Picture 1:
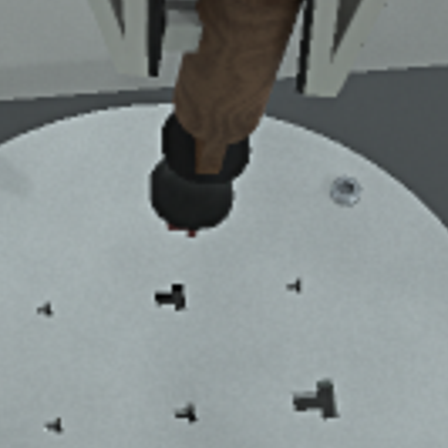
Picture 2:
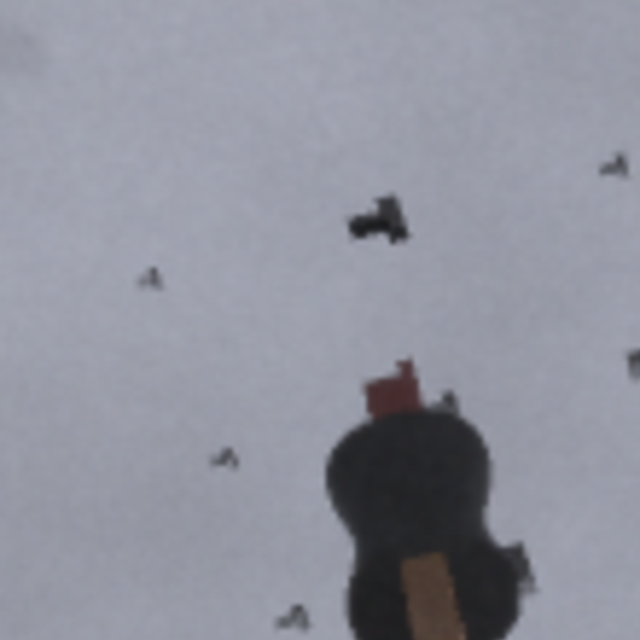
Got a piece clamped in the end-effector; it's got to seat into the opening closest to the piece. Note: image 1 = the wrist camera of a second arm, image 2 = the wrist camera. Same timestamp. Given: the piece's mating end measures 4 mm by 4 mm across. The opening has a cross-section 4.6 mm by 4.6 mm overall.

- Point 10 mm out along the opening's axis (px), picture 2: [376, 289]
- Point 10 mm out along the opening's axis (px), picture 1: [171, 267]
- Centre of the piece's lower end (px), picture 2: [390, 384]
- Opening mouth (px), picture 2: [376, 223]
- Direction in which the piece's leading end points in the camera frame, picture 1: [-0.14, 0.43, 0.89]
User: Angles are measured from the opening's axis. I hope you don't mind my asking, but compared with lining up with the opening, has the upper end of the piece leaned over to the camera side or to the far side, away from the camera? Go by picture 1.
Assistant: Camera side
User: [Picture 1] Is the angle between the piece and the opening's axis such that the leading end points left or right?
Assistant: Left
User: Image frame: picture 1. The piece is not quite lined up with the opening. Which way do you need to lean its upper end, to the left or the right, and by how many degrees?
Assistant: To the left, 6°
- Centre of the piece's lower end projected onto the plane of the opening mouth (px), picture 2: [390, 221]
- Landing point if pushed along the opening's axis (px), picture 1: [177, 298]
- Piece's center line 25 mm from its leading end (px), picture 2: [435, 612]
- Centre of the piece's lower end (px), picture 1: [181, 225]
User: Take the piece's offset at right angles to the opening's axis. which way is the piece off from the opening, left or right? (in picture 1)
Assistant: right
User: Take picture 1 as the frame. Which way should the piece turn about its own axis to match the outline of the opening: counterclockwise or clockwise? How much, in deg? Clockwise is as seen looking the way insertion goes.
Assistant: Hard to tell from this view: probably between 15° clockwise and 18° counterclockwise. A closer look or another angle would help.
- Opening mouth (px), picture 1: [170, 298]
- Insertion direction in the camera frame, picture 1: [-0.03, 0.49, 0.87]
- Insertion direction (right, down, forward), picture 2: [-0.03, -0.75, 0.66]
